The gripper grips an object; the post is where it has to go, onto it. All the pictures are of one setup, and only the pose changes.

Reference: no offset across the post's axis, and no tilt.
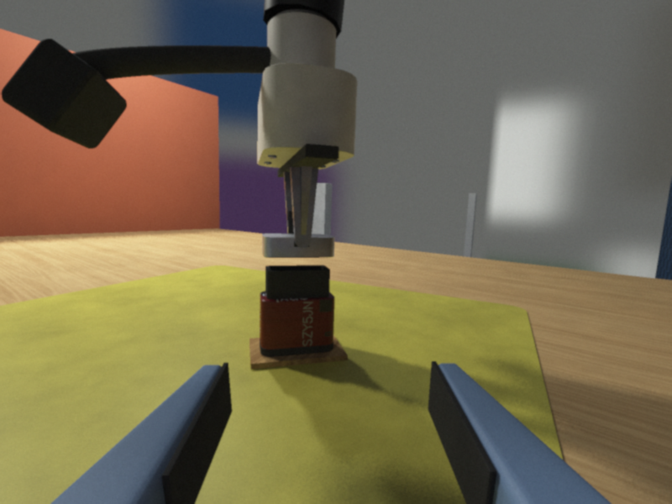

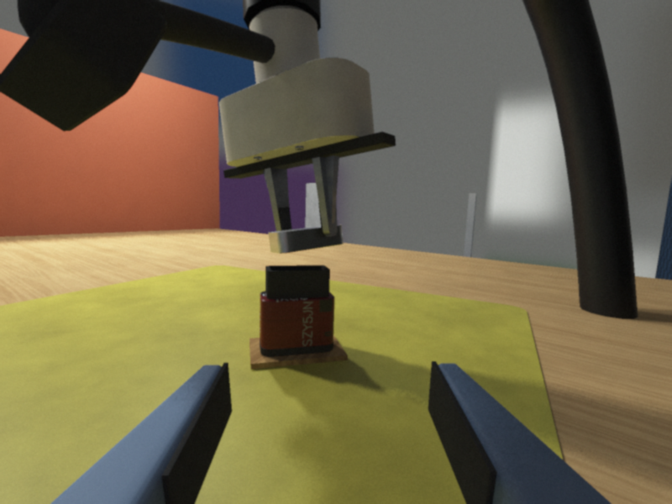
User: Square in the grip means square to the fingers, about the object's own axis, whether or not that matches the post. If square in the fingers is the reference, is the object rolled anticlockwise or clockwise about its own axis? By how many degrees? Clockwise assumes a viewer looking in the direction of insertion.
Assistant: clockwise, 27°
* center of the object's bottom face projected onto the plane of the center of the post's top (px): (307, 267)

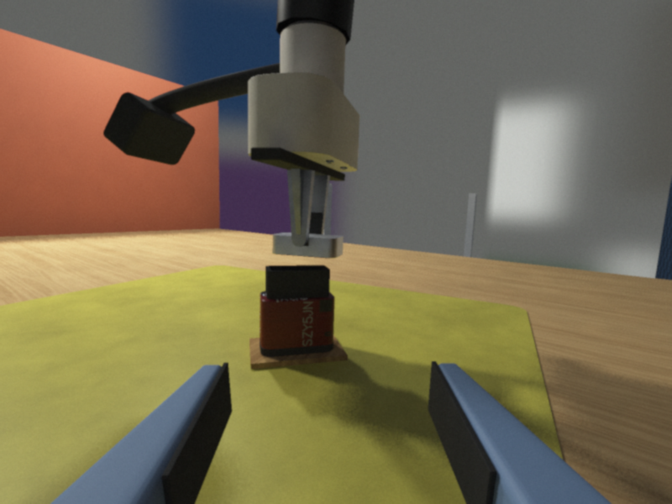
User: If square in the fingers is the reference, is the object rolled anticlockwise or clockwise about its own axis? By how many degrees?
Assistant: 0°
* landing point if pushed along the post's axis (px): (307, 265)

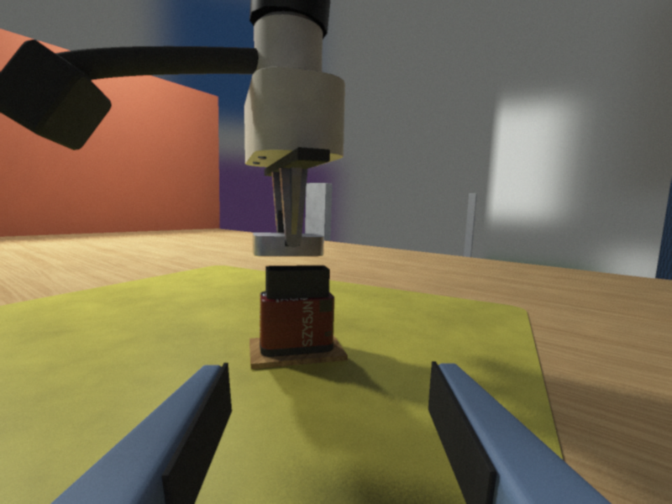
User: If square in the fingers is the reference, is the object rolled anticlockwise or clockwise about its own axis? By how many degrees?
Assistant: clockwise, 2°
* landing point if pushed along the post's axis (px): (287, 266)

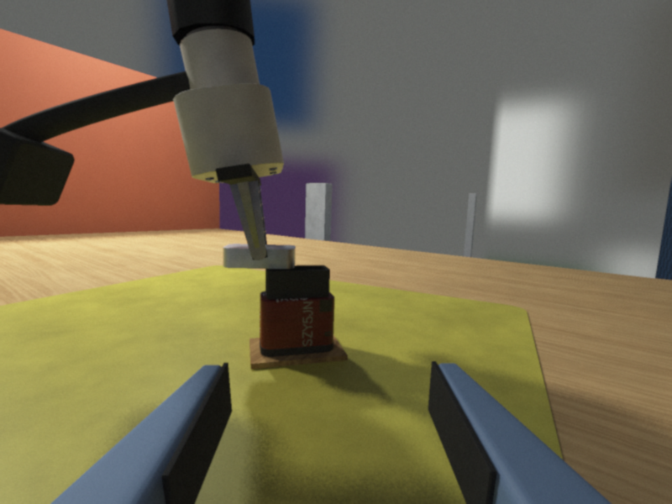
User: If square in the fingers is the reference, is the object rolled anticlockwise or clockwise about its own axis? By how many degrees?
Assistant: clockwise, 6°
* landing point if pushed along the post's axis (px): (260, 265)

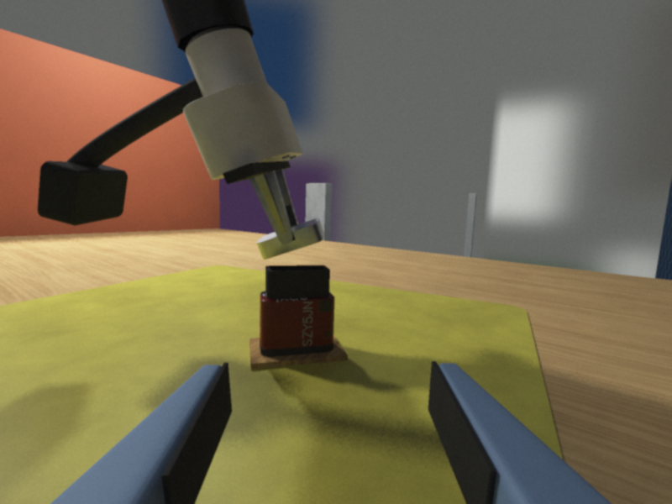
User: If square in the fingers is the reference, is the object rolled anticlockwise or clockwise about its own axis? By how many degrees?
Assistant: 0°
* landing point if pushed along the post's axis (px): (294, 261)

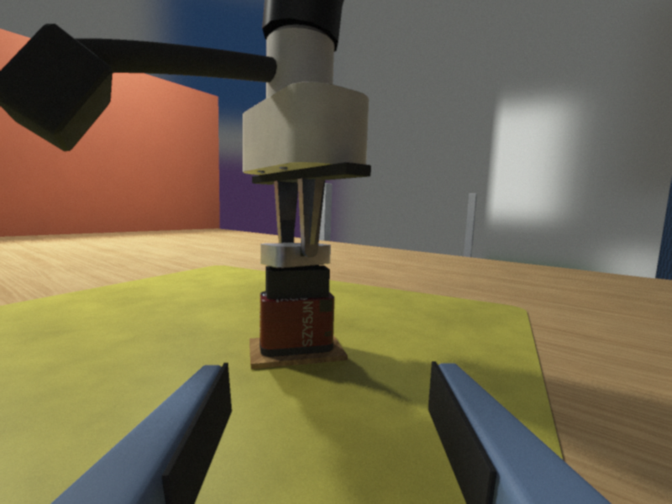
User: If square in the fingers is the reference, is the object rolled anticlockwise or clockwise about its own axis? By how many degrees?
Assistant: anticlockwise, 11°
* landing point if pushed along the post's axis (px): (296, 267)

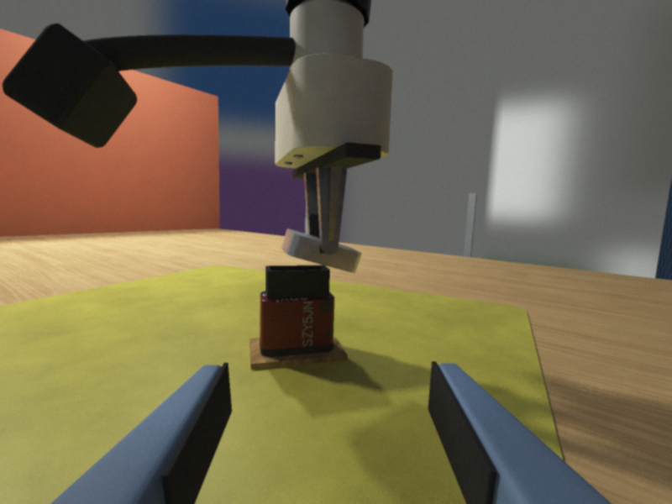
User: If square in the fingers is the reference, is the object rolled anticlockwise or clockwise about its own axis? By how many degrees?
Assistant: anticlockwise, 2°
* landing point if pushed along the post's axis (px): (317, 272)
